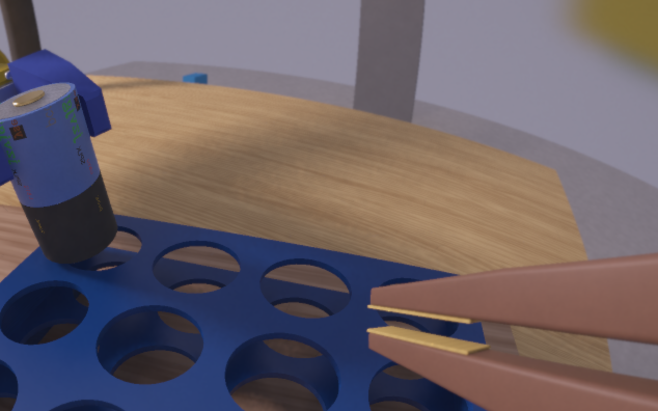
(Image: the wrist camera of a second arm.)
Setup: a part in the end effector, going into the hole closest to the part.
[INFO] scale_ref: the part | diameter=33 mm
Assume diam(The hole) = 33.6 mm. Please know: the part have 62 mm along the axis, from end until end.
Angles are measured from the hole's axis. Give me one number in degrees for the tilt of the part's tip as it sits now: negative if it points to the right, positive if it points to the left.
-8°
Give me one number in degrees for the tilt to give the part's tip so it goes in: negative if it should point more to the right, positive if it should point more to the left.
+8°
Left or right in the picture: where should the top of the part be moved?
Right
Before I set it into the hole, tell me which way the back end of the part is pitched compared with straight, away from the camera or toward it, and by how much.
Toward the camera by 4°
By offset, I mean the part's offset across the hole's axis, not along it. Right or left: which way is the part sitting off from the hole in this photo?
left
